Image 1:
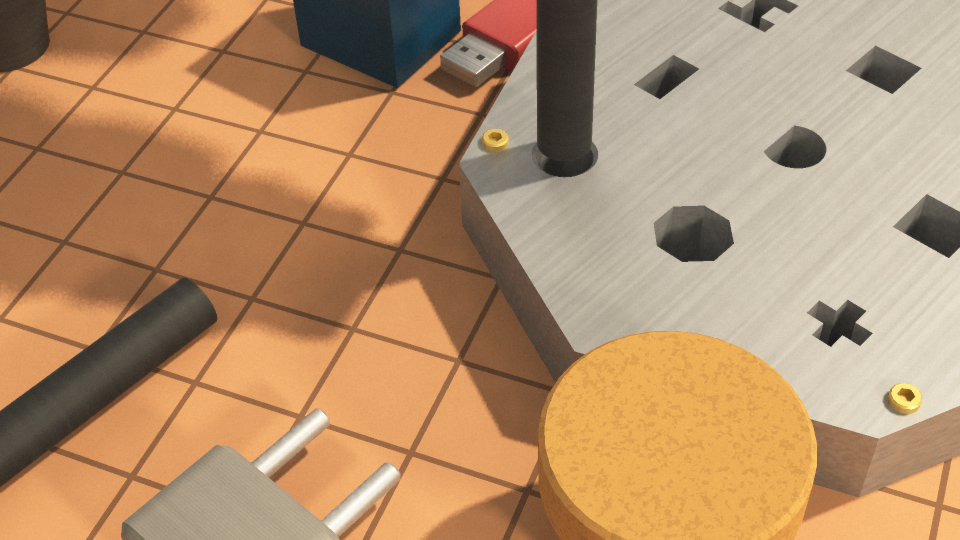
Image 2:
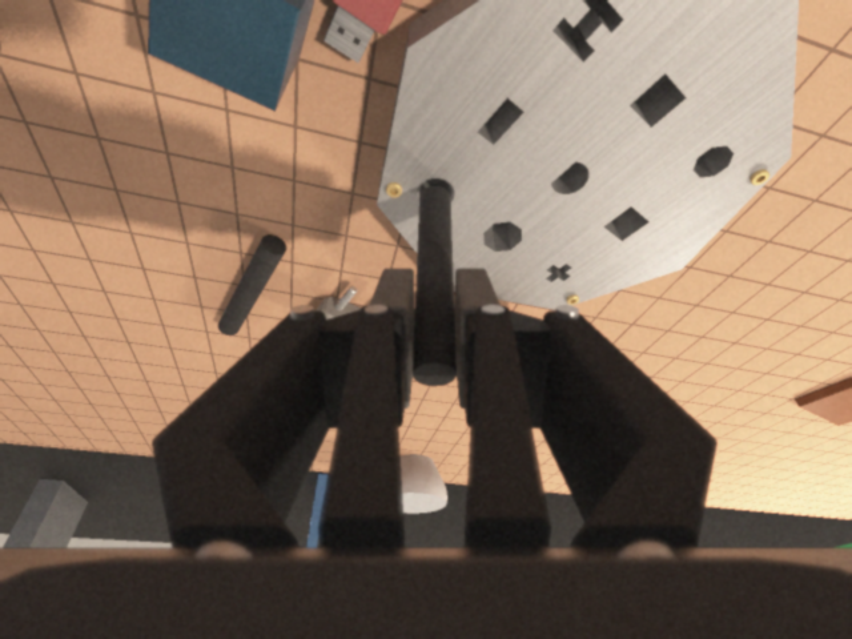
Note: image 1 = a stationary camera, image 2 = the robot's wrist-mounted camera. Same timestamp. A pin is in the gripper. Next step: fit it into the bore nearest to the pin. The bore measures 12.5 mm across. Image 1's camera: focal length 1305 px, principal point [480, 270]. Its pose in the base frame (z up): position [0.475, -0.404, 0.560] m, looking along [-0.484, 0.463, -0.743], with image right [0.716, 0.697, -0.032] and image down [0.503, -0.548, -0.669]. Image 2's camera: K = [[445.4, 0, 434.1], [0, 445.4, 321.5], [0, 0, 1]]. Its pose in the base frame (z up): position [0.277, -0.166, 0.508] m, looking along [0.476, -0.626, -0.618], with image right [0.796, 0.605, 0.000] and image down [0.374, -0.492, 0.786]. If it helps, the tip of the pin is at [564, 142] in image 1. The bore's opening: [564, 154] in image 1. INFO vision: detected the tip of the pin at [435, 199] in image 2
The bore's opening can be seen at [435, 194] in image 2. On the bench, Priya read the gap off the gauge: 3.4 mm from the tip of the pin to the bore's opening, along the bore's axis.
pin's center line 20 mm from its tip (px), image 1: [565, 69]
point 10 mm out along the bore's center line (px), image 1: [565, 119]
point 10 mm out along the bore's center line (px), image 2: [435, 210]
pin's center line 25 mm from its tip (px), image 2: [434, 245]
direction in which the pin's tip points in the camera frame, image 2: [0.00, -0.79, 0.62]
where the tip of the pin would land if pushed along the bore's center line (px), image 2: [435, 194]
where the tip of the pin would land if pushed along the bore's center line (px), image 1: [564, 154]
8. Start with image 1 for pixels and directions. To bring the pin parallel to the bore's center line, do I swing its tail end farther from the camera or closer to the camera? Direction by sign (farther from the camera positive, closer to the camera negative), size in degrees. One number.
0
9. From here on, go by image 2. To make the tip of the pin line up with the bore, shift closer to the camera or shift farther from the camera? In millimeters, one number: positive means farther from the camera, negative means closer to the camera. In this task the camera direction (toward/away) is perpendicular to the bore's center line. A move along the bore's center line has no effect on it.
0
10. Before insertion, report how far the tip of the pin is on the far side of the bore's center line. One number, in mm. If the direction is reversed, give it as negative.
0
